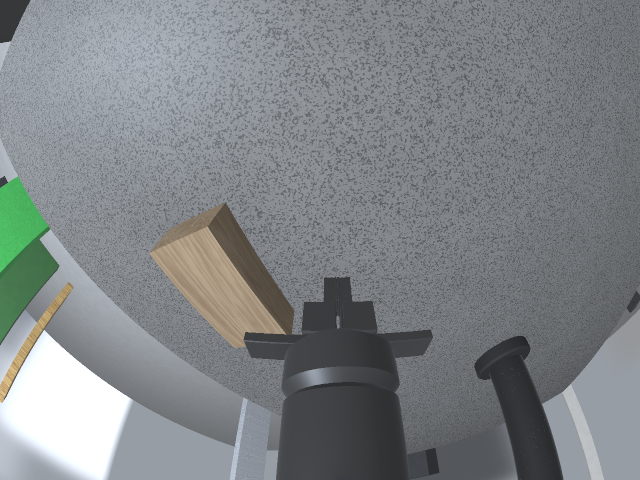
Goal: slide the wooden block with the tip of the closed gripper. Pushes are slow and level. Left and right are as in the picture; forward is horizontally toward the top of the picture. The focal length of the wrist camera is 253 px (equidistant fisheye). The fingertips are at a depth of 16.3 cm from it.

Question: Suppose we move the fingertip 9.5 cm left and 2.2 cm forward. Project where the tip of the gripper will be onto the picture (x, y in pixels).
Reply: (192, 257)

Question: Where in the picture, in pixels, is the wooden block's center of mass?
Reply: (228, 286)

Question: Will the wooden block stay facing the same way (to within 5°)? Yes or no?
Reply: No
